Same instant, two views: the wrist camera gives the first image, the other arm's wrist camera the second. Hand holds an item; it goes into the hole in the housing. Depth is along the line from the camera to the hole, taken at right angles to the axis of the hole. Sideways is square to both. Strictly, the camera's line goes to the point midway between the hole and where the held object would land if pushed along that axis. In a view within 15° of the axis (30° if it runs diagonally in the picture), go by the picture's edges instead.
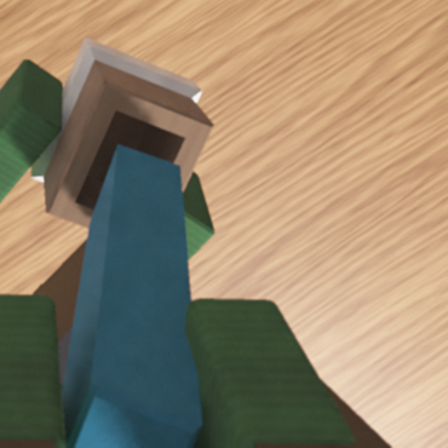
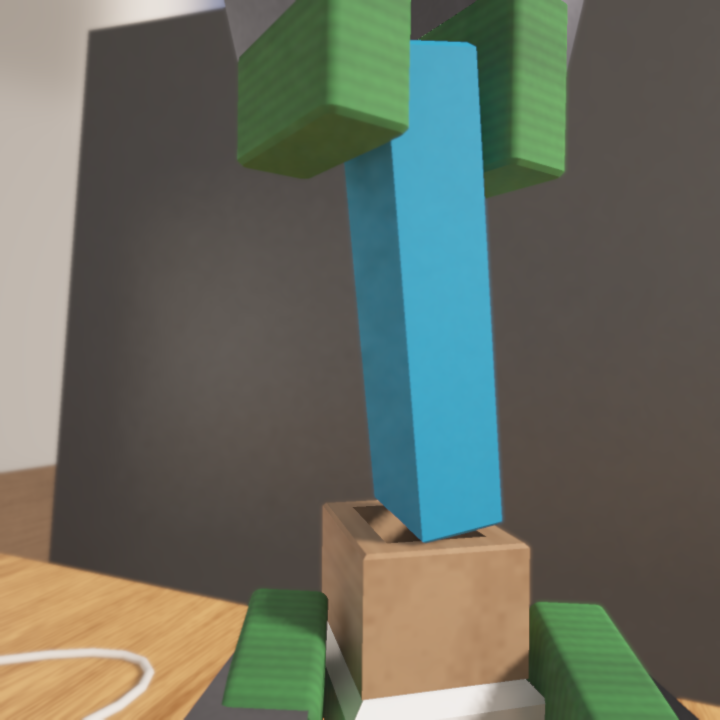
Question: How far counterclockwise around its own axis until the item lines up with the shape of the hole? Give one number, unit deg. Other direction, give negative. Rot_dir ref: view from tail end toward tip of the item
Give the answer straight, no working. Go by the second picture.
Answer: -5.5
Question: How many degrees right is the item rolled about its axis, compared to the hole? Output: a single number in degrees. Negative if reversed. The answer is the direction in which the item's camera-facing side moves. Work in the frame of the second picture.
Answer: 5.5
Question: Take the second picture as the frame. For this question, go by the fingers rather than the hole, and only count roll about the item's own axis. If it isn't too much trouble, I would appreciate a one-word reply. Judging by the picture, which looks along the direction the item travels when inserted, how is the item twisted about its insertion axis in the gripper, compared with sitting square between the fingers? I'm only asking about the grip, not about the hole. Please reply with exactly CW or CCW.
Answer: CW
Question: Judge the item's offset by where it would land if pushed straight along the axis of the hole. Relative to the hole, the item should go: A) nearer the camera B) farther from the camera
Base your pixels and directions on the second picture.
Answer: B
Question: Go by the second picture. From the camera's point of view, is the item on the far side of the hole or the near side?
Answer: The near side
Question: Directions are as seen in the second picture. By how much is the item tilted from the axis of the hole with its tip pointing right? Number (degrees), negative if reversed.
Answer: 4.7
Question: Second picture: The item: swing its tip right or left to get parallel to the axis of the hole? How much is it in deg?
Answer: Left, 4.7°
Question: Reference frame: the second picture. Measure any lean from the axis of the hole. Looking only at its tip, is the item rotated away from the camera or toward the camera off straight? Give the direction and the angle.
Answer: Away from the camera, 9.8°
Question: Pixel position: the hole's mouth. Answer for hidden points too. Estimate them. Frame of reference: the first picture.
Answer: (129, 170)
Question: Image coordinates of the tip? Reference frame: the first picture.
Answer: (134, 193)
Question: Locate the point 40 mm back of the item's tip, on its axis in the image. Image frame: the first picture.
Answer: (123, 402)
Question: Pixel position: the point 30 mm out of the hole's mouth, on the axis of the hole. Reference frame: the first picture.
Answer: (172, 280)
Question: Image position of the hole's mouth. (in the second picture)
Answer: (413, 520)
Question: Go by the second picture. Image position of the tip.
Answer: (434, 512)
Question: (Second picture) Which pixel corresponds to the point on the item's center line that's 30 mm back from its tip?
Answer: (414, 242)
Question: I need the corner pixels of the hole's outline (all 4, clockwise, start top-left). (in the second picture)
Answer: (352, 506), (434, 502), (486, 536), (386, 543)
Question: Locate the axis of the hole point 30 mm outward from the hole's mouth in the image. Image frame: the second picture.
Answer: (416, 262)
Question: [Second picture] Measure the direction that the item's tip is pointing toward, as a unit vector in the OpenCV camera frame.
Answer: [0.09, 0.98, 0.16]
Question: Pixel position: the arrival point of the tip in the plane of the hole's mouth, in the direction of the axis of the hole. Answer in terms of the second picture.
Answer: (433, 525)
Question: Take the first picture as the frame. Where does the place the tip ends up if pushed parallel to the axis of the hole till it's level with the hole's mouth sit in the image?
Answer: (132, 189)
